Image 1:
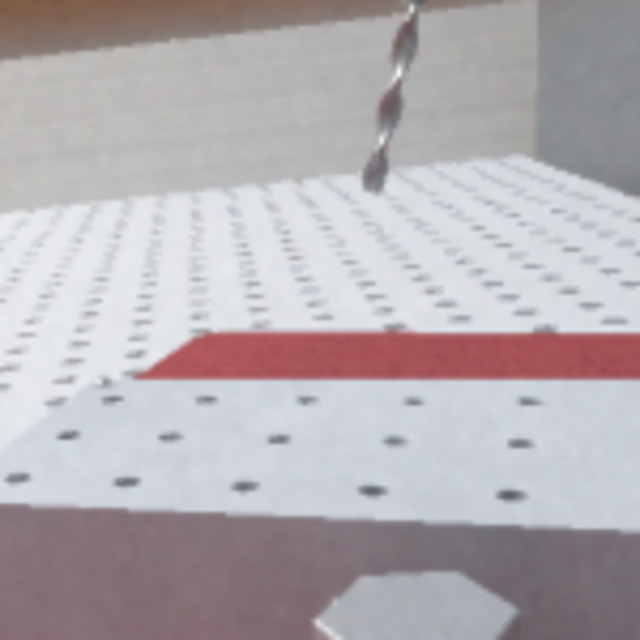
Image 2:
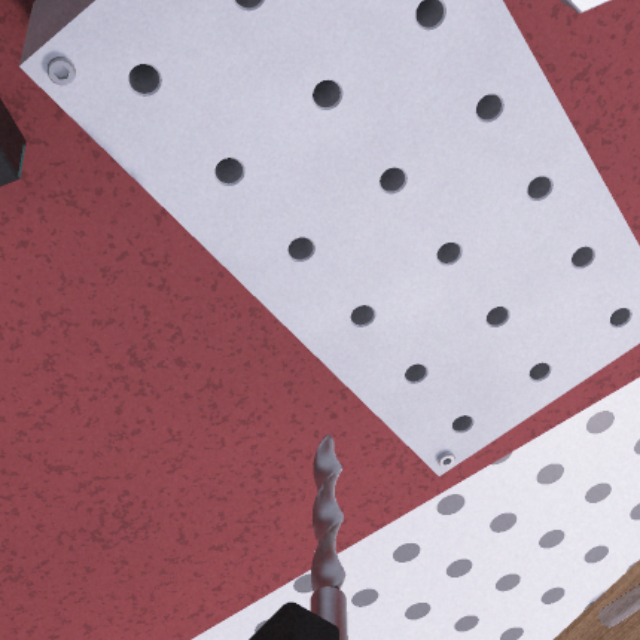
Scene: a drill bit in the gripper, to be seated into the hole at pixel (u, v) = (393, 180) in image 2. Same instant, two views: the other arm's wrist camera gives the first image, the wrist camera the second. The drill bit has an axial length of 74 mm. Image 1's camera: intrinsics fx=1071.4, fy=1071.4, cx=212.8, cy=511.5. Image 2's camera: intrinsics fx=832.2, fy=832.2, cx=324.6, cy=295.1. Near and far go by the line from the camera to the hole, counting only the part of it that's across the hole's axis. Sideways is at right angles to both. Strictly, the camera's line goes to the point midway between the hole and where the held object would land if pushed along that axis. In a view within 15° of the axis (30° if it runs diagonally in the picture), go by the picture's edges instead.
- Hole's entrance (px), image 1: [397, 440]
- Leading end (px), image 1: [371, 192]
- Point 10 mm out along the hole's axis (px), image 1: [396, 397]
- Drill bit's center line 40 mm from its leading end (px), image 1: [413, 9]
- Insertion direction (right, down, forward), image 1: [0.10, 0.91, 0.41]
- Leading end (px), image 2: [327, 446]
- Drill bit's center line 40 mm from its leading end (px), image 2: [328, 594]
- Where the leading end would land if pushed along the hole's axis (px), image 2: [284, 312]
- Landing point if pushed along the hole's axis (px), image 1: [379, 382]

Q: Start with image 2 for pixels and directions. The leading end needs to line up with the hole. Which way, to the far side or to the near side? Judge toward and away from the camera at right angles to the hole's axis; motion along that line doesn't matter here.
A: Near side

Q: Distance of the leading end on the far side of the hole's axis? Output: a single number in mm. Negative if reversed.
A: 21.0

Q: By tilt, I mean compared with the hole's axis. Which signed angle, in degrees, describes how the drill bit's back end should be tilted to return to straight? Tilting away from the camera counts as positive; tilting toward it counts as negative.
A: +14°

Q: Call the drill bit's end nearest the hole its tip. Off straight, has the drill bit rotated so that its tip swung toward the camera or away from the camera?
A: Away from the camera

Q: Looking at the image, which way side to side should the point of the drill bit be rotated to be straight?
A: Left

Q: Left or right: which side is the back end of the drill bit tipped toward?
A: Left

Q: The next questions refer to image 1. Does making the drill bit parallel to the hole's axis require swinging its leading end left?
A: No

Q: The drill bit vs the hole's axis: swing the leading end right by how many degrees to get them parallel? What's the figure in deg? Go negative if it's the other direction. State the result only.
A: 16
